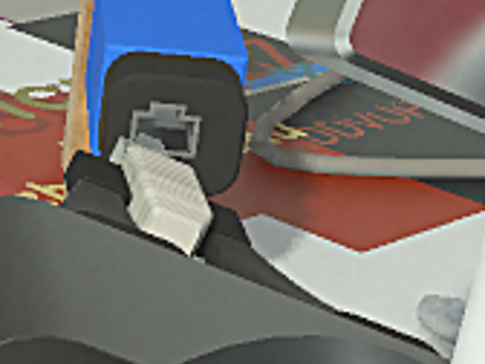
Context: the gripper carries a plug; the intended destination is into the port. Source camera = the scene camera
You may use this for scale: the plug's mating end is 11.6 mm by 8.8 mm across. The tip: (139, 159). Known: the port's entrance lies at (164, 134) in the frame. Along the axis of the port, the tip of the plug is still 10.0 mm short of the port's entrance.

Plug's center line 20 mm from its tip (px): (152, 194)
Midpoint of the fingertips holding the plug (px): (150, 195)
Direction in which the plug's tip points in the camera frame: [-0.01, -0.37, 0.93]
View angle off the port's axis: 19°
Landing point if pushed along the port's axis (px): (137, 143)
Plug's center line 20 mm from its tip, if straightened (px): (143, 192)
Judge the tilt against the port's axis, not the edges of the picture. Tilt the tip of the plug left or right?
Right
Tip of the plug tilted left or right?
Left
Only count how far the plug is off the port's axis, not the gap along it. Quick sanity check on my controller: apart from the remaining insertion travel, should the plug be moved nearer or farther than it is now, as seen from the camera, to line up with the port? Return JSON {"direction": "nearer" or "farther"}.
{"direction": "nearer"}
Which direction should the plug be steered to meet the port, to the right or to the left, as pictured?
It should be steered to the right.
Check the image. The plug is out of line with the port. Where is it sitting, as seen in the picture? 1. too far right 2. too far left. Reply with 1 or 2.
2
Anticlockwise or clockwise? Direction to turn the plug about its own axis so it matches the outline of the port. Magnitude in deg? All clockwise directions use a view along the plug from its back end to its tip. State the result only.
18° anticlockwise
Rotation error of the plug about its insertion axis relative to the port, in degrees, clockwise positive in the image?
+18
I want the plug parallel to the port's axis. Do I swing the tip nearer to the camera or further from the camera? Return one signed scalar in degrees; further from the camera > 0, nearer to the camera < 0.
2
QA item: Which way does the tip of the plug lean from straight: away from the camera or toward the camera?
The tip leans 2° toward the camera.
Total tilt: 5°
